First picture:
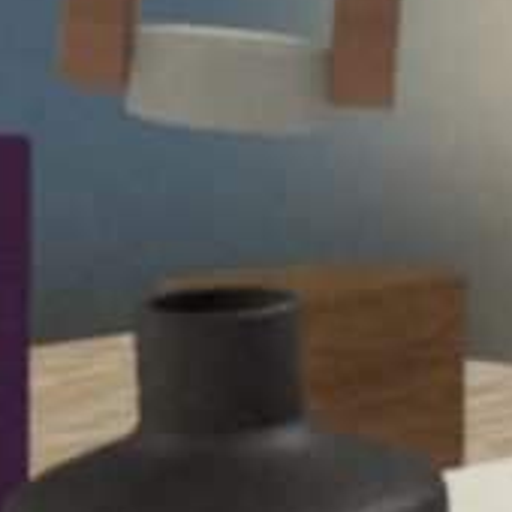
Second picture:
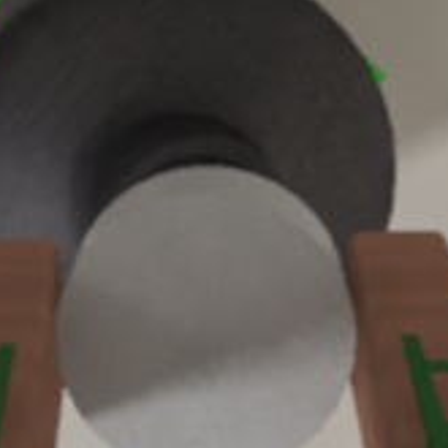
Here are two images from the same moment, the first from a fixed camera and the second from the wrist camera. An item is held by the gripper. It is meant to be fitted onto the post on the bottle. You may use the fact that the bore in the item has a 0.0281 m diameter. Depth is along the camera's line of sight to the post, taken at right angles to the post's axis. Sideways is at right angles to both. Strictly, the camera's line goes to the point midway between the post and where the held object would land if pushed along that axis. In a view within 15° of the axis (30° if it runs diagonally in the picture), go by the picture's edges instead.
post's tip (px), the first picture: (216, 300)
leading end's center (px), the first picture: (225, 119)
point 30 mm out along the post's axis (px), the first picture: (207, 118)
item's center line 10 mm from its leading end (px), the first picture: (231, 58)
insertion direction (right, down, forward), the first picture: [0.03, 0.99, 0.10]
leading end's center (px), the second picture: (208, 301)
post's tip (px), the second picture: (199, 234)
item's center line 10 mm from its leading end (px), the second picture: (206, 329)
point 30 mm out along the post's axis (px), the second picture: (232, 299)
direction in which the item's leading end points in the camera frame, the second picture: [0.01, -0.16, 0.99]
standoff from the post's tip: 30 mm
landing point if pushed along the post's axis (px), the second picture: (179, 235)
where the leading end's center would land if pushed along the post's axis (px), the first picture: (234, 299)

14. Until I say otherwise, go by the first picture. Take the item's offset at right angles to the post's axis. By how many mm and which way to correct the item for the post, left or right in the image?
3 mm left

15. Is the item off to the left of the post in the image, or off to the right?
It's off to the right.

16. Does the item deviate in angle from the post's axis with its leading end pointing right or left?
left
